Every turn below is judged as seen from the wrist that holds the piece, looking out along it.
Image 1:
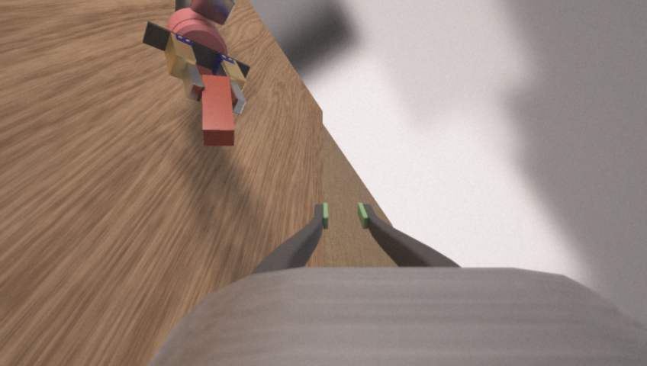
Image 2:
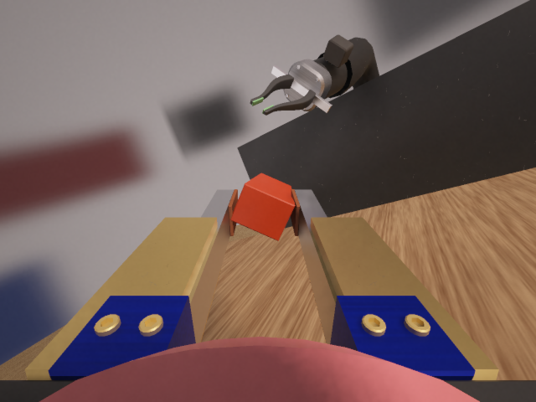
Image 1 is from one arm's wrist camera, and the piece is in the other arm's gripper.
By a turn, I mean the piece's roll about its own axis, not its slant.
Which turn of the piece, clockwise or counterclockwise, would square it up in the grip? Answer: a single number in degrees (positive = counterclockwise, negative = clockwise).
23
